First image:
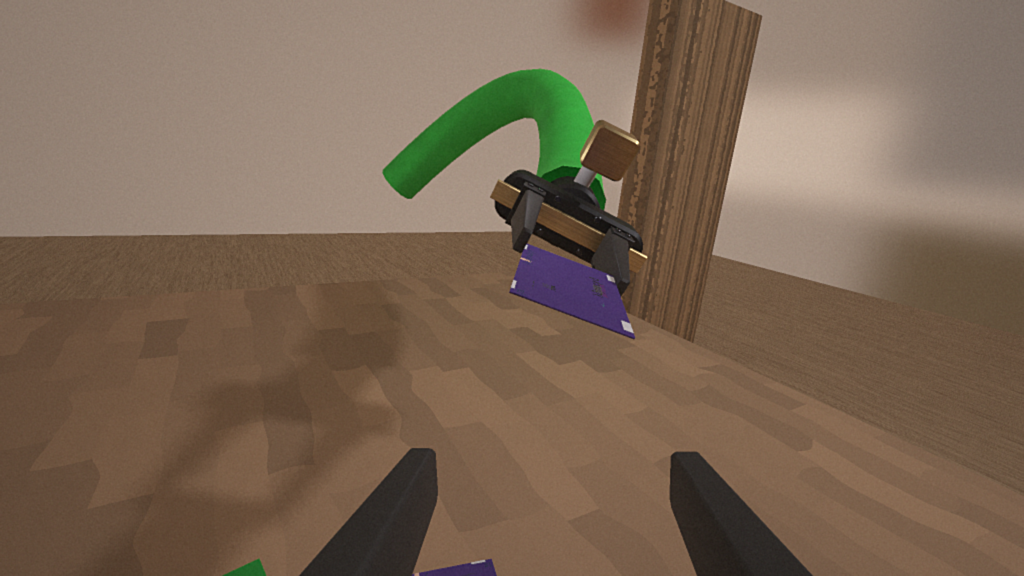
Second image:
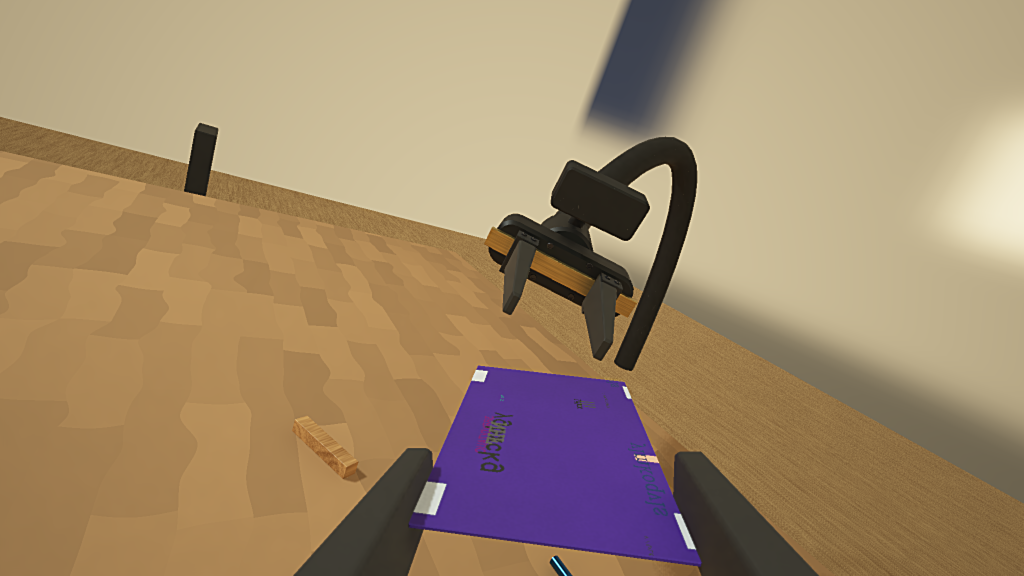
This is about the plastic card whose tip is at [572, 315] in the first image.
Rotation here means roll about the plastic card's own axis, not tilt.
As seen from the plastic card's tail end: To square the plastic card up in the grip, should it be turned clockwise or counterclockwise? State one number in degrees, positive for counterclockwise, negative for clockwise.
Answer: 7
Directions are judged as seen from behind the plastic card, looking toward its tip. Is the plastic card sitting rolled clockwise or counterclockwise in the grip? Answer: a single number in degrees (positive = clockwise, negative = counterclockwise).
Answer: 7
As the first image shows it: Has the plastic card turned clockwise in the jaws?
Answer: No
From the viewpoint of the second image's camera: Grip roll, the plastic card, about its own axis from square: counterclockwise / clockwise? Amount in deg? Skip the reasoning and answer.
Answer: Clockwise, 7°
